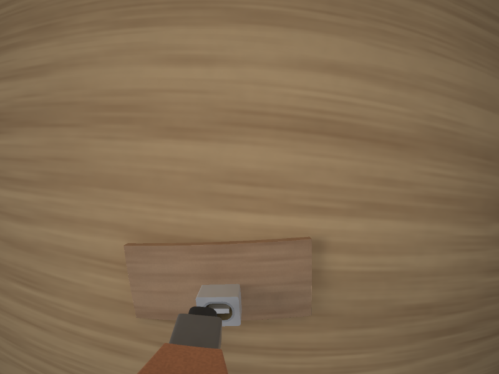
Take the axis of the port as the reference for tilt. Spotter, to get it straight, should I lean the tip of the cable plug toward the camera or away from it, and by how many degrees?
Away from the camera, 11°

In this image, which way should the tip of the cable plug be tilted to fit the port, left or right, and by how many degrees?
Right, 4 degrees

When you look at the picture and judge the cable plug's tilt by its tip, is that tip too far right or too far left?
The tip is too far left.

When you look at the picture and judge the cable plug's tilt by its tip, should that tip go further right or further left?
The tip should go further right.

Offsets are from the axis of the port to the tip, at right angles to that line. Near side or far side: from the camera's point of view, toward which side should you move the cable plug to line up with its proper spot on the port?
Far side

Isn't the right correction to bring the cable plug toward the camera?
No

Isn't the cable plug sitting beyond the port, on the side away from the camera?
No

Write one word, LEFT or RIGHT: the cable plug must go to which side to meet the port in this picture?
RIGHT

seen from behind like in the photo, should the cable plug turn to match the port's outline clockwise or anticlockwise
anticlockwise

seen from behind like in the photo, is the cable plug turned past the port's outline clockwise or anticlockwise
clockwise

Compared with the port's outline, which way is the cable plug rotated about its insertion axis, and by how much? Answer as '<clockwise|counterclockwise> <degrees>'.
clockwise 7
